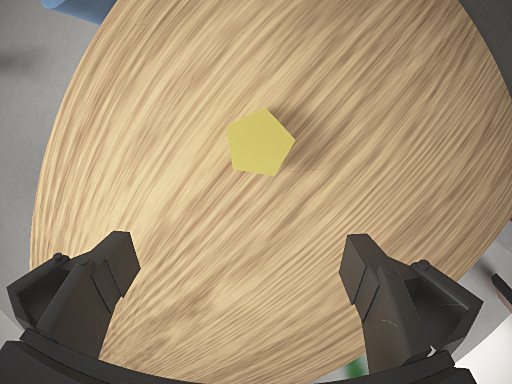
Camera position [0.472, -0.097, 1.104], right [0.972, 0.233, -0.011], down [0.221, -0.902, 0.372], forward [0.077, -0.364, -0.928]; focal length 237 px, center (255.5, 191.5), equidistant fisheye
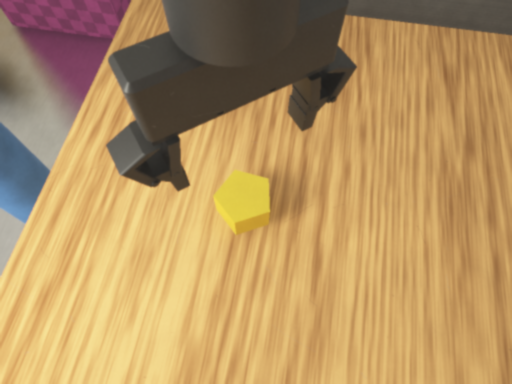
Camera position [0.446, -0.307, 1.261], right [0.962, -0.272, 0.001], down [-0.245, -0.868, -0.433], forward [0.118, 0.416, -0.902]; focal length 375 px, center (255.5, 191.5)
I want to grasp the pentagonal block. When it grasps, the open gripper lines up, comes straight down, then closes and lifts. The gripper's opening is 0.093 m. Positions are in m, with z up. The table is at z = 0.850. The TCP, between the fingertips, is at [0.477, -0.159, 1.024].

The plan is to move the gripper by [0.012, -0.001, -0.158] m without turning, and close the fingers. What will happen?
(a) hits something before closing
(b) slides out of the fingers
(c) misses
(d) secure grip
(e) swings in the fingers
d
